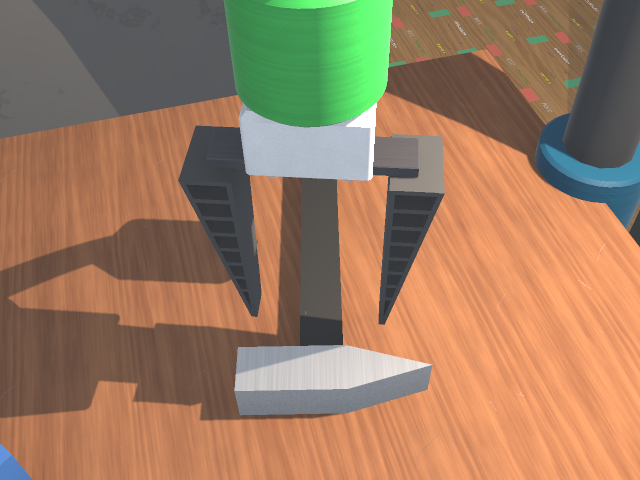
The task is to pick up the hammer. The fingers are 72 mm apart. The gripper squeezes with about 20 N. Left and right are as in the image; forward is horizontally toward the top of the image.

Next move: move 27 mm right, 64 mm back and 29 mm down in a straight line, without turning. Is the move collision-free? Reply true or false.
false
